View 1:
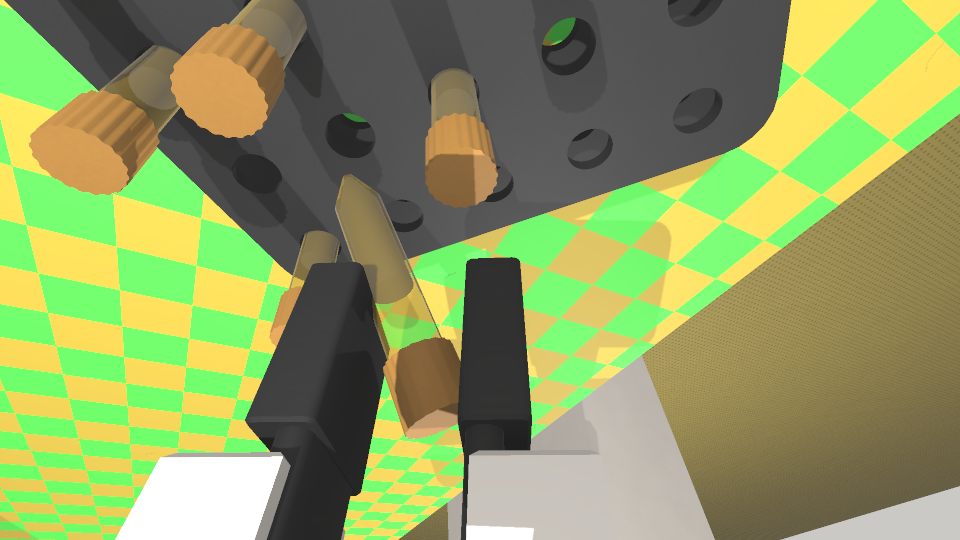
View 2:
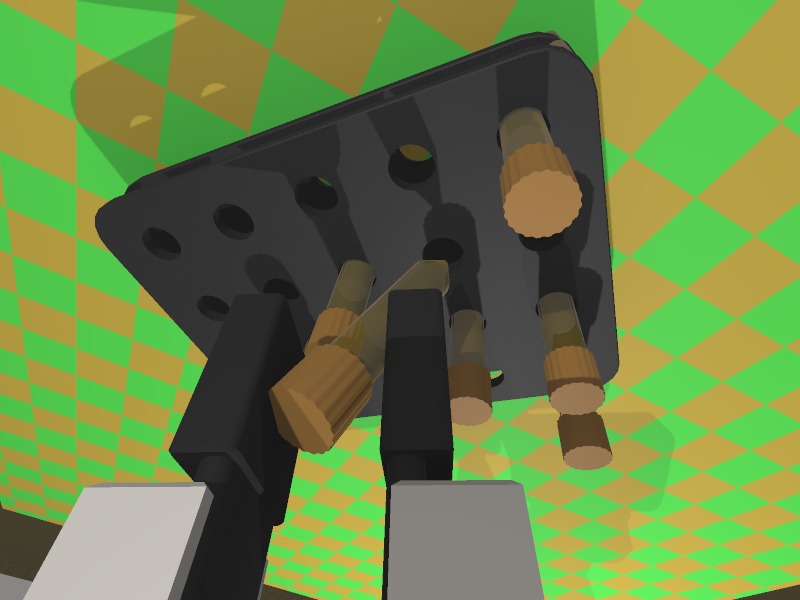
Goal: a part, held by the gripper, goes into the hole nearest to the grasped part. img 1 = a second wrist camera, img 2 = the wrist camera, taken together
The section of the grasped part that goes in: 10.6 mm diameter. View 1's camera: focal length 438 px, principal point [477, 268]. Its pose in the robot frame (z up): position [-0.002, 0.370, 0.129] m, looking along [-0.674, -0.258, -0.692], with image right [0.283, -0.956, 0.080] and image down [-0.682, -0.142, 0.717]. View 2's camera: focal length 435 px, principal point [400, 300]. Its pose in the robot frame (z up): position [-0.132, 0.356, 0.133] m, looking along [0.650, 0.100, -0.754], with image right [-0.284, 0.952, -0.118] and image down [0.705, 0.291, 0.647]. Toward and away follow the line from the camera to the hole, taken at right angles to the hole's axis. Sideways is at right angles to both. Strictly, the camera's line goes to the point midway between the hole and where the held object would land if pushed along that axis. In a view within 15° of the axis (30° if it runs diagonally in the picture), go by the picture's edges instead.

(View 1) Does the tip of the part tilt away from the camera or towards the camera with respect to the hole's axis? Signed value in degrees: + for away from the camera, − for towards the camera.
-1

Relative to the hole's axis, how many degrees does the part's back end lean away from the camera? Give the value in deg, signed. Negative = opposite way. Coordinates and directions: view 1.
1

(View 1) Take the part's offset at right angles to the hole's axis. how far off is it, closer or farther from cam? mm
farther, 4.5 mm

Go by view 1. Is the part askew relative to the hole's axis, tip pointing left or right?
Left

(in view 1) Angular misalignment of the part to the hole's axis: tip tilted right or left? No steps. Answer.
Left

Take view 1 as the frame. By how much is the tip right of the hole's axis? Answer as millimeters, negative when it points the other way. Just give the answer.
1.6
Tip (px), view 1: [348, 178]
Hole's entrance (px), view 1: [350, 136]
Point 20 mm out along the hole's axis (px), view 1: [339, 183]
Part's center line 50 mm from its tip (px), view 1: [418, 357]
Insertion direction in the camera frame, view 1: [-0.08, -0.72, 0.69]
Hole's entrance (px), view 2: [443, 255]
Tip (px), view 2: [443, 264]
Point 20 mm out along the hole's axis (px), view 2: [439, 300]
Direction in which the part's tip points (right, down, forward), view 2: [0.44, -0.46, 0.77]
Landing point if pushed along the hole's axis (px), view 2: [445, 241]
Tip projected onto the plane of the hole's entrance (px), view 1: [353, 153]
